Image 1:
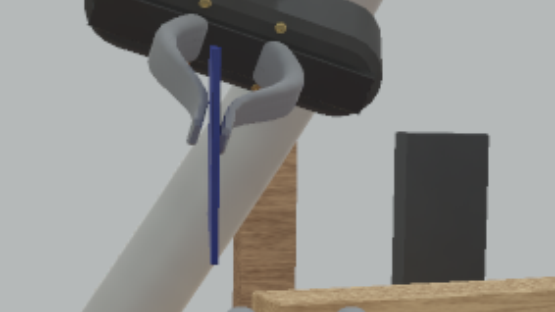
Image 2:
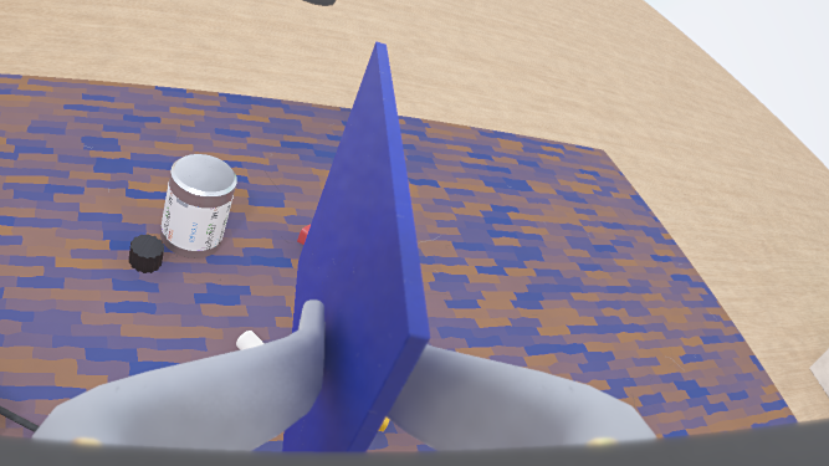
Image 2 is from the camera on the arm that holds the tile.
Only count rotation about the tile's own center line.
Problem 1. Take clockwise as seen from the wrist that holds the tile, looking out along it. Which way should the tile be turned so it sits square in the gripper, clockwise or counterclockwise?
counterclockwise
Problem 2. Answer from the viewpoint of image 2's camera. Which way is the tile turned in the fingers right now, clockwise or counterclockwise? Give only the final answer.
clockwise
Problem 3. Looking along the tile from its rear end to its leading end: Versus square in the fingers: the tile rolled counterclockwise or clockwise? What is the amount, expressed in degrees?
18° clockwise
